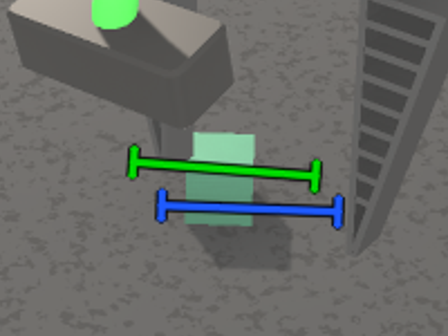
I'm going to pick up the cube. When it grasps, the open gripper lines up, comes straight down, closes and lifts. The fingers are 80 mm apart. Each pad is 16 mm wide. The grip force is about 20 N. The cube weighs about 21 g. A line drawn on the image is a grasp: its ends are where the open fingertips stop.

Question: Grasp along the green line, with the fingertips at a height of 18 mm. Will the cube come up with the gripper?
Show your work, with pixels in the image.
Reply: Open fingertips: (133, 162) and (315, 176)
Way in: clear.
The fingers overlap it by 11 mm from their tips.
Width at the pads: 29 mm
Once gripped, the pads press on it head-on.
Weight: about 21 g
Center of mass: (220, 178), 2 mm horizontally from the middle of where it's gripped
The pads can hold that.
Answer: Yes
